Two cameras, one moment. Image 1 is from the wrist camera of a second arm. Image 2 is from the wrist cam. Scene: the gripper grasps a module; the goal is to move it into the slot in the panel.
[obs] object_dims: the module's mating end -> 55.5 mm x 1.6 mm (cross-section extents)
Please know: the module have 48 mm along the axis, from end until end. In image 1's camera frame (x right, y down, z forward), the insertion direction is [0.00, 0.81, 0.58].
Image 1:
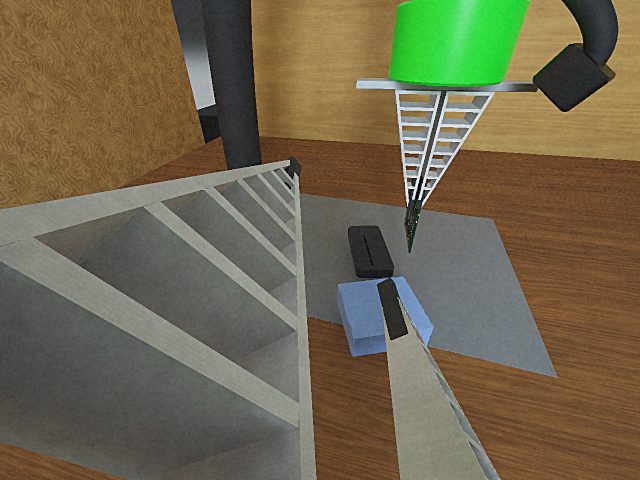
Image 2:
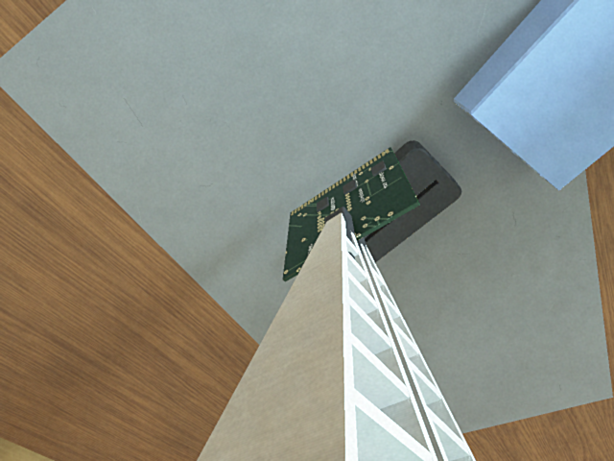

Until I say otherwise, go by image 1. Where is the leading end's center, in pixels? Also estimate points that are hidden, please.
[406, 237]
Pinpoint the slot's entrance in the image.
[367, 249]
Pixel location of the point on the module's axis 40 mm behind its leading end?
[414, 205]
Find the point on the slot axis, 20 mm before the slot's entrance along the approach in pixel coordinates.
[369, 234]
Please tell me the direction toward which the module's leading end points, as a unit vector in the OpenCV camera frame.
[0.00, 0.81, 0.58]
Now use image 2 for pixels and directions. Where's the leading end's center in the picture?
[338, 182]
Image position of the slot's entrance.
[394, 217]
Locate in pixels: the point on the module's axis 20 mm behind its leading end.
[341, 204]
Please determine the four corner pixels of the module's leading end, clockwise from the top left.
[291, 211], [388, 147], [390, 150], [293, 213]
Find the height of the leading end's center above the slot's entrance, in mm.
14 mm
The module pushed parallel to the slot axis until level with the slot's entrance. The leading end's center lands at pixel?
[336, 170]
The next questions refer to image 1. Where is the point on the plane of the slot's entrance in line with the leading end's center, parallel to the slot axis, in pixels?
[404, 247]
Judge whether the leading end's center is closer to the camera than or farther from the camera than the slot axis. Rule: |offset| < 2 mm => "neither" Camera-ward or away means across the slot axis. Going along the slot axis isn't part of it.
Farther
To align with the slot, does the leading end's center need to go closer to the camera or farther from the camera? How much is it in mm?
Closer, 15 mm
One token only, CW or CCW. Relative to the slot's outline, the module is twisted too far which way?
CW
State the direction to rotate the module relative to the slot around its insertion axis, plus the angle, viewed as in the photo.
counterclockwise, 11°
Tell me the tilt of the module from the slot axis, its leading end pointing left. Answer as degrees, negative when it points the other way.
0
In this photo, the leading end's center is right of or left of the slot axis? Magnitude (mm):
Right, 39 mm
